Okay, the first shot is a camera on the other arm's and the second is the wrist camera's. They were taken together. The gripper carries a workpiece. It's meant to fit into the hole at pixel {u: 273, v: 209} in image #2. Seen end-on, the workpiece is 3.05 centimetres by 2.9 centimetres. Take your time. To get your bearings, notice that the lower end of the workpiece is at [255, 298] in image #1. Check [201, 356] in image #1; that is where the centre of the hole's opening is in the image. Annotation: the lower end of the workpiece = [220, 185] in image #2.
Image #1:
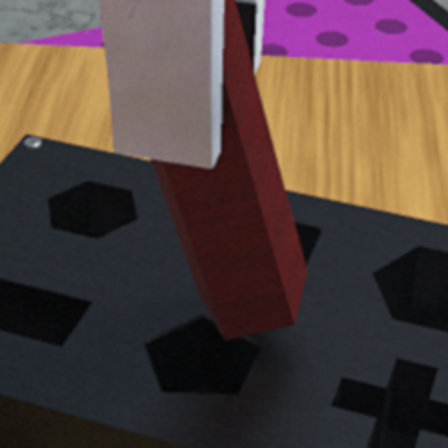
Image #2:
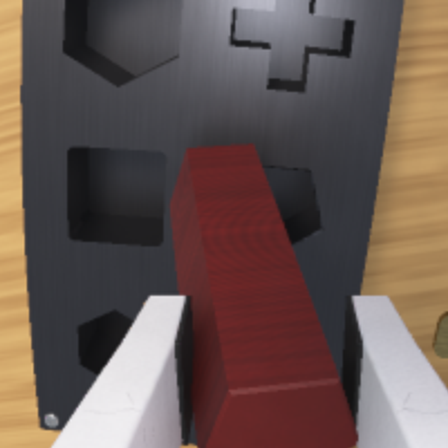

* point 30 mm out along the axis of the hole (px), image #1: [202, 269]
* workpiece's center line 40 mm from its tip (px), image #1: [222, 193]
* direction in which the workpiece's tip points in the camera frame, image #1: [0.23, 0.74, 0.64]
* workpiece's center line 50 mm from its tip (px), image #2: [245, 285]
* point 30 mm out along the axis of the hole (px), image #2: [274, 245]
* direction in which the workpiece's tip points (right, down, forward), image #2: [-0.17, -0.62, 0.77]
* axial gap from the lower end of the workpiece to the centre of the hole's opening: 9.9 mm
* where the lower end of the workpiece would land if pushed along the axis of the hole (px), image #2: [223, 176]
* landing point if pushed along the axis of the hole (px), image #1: [254, 325]

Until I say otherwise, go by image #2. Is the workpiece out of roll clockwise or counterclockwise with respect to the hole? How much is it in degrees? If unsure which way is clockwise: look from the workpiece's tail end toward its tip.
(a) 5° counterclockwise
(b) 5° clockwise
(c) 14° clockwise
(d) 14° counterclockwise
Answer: a

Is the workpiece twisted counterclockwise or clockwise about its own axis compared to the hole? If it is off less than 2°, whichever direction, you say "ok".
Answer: counterclockwise

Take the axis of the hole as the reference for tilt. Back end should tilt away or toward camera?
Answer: toward

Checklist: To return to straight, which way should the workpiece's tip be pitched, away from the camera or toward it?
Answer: The tip should be pitched 11° away from the camera.

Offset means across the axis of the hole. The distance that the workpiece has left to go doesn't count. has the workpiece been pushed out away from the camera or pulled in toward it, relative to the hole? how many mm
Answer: pulled in toward the camera, 9.2 mm

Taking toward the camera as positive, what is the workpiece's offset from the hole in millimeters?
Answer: 9.2 mm

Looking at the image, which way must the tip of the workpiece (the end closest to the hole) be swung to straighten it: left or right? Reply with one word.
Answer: right

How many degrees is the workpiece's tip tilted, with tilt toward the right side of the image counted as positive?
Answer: -11°

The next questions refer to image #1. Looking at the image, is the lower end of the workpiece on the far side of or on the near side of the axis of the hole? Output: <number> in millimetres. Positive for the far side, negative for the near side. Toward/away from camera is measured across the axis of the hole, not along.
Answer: 12.6

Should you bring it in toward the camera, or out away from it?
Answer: In toward the camera

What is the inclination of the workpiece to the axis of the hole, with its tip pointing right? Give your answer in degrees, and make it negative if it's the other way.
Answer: 13

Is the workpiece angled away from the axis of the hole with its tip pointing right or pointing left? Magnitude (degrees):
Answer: right, 13°
